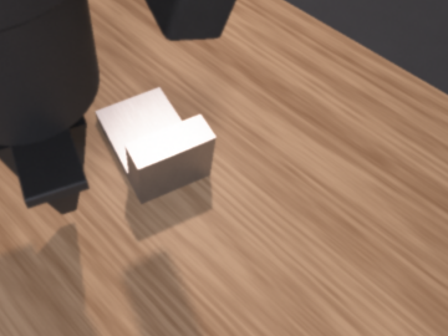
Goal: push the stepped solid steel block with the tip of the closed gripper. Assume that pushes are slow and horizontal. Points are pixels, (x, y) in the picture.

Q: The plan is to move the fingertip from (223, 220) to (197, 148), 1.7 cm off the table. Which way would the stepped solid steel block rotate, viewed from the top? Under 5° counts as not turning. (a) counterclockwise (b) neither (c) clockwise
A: a
